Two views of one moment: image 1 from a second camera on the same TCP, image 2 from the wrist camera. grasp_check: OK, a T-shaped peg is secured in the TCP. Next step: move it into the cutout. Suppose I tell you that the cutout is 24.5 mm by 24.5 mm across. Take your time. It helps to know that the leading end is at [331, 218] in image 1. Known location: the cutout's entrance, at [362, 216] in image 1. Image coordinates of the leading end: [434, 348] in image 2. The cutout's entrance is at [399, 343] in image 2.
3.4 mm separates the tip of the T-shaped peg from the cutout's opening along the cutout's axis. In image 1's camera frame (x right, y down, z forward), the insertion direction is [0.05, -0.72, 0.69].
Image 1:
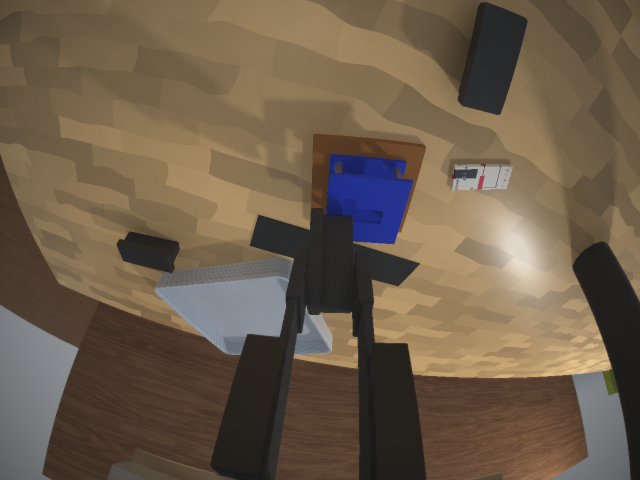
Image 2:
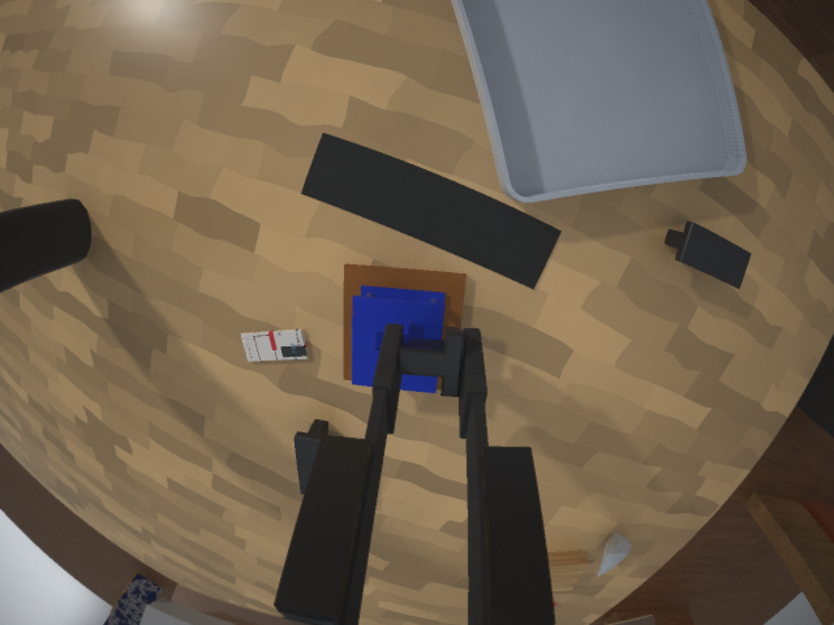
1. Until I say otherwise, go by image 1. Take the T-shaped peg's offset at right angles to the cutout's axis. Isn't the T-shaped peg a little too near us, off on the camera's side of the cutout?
Yes
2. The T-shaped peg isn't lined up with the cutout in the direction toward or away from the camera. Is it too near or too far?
Too near
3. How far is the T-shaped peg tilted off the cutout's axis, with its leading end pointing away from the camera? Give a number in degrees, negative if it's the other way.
-18
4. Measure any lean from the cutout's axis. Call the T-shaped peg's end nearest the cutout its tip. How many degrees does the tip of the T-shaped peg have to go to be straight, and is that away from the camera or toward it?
18°, away from the camera
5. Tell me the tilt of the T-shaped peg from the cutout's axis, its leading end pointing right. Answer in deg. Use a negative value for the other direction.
0
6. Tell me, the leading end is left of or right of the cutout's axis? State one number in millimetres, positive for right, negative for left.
-18.2
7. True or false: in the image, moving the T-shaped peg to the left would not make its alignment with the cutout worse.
False
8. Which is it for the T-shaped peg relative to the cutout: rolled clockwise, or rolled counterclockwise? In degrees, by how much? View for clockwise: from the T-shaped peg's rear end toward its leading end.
counterclockwise, 2 deg
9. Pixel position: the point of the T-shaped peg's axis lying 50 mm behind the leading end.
[330, 301]
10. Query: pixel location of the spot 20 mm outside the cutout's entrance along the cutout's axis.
[363, 240]
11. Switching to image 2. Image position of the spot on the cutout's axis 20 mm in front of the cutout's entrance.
[394, 360]
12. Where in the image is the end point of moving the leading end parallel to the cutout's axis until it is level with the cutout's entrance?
[434, 346]
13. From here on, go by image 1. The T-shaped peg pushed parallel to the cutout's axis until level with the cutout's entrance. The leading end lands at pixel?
[331, 214]
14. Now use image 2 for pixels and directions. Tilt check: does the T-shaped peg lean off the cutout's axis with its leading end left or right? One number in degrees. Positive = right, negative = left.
+3
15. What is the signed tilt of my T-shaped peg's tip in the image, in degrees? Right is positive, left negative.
3°
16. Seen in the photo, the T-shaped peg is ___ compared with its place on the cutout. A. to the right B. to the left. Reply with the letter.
A
